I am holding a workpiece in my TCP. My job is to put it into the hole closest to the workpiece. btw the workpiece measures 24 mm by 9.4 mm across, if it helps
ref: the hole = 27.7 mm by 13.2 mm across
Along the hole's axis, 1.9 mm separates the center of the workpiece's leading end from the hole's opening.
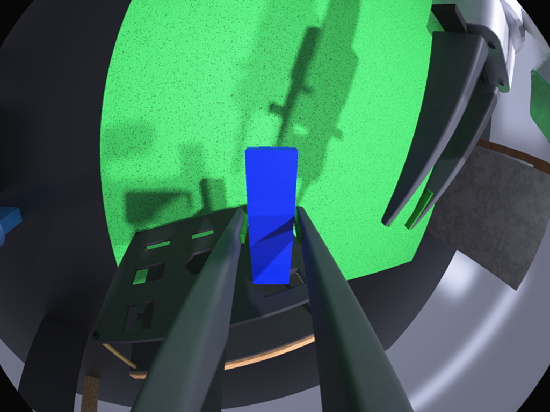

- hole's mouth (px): (282, 281)
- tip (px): (270, 279)
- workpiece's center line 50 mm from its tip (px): (271, 217)
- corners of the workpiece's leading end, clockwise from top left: (254, 273), (287, 274), (288, 284), (253, 283)
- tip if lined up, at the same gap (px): (281, 280)
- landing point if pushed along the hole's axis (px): (271, 280)
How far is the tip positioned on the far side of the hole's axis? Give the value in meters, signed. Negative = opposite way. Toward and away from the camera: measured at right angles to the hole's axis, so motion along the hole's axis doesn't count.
0.0026
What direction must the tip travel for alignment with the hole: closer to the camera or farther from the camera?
closer
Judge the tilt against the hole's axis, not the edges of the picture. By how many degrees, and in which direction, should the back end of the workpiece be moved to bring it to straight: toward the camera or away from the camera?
3°, away from the camera
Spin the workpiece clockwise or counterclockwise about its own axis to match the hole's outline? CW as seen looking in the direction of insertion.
counterclockwise
